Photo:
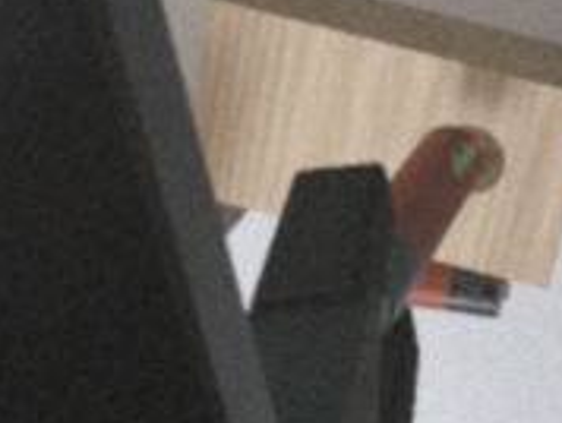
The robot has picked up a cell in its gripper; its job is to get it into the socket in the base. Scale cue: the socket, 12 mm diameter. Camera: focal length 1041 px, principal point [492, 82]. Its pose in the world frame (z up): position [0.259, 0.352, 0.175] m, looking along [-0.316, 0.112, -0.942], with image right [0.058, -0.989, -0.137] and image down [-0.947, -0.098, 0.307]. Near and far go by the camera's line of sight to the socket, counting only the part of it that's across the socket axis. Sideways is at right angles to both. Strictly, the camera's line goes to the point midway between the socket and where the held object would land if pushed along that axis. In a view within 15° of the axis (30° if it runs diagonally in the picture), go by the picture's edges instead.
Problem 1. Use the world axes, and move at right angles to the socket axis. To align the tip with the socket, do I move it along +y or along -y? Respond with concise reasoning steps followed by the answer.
Move right ≈ 2.5 mm, along [-0.33, -0.94, 0.00]
Move to the far side ≈ 3.4 mm, along [-0.94, 0.33, 0.00]
y: 2.5 × -0.94 + 3.4 × 0.33 = -1.2 mm
So: -y

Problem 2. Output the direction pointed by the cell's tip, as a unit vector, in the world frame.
[0.02, -0.09, -1.00]

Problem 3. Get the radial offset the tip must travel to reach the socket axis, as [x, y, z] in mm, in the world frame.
[-4.0, -1.2, 0.0]

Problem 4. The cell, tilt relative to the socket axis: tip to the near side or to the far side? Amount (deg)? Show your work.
If it were straight, the cell would be seen about 24° from end-on
It's seen about 27° from end-on
Its rear end leans 27 - 24 = 3° to the far side, so its tip points to the near side
So: Near side, 3 degrees

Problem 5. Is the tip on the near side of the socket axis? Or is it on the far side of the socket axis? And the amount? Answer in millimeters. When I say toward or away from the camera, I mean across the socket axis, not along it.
Near side, 3.4 mm

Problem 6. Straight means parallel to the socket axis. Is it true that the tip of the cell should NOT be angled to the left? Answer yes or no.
no

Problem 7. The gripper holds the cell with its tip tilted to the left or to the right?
The tip is tilted to the right.

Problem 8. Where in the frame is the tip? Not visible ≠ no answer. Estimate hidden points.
[451, 156]

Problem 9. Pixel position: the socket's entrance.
[467, 160]

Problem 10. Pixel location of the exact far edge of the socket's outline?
[454, 191]

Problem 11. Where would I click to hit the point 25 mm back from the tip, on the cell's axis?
[401, 231]

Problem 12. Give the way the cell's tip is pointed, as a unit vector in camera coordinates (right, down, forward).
[0.22, -0.31, 0.92]

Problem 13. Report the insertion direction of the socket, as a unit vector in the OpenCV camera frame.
[0.14, -0.31, 0.94]

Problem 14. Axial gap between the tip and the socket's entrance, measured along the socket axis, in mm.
8.8 mm

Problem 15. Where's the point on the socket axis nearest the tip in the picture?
[458, 182]
